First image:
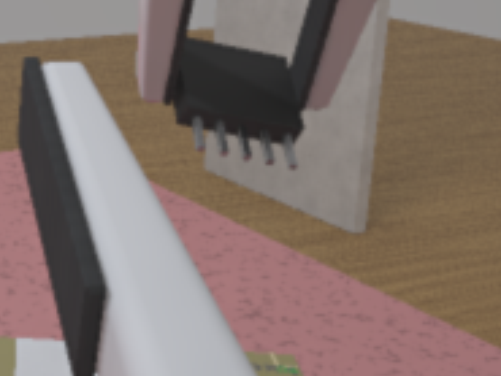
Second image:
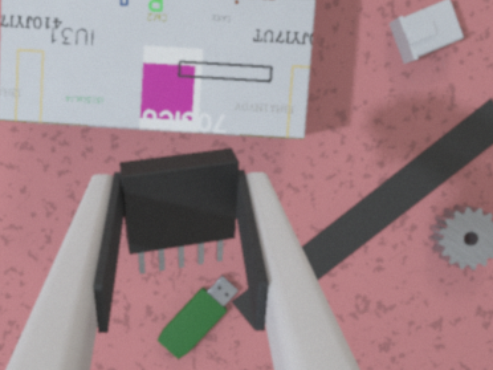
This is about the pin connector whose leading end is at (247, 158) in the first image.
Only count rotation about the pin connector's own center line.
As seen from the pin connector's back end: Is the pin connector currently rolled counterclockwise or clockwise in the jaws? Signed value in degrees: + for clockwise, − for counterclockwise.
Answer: -12

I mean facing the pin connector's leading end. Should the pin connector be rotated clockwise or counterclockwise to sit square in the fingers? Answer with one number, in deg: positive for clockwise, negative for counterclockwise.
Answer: -12

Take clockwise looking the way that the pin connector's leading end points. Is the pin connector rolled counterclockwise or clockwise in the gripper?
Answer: Counterclockwise

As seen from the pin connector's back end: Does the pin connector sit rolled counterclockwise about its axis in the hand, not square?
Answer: Yes
